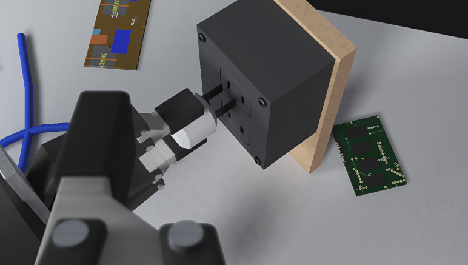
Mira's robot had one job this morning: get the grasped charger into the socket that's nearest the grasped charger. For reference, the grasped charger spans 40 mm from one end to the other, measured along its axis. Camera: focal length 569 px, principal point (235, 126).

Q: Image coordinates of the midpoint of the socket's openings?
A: (235, 92)

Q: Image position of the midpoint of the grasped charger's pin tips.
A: (229, 94)

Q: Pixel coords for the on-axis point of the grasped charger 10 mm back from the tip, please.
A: (215, 103)

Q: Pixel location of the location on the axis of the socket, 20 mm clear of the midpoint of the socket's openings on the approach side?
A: (207, 111)

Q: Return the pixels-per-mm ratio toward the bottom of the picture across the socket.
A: 1.8

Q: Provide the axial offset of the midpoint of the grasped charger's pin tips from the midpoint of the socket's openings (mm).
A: 2.4

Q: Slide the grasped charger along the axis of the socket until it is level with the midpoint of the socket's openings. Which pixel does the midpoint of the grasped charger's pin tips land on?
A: (232, 92)

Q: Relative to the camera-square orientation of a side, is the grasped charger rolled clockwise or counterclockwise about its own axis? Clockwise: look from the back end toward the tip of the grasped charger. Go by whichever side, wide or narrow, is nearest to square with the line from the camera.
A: Counterclockwise

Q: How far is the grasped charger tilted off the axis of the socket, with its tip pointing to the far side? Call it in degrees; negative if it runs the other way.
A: 0
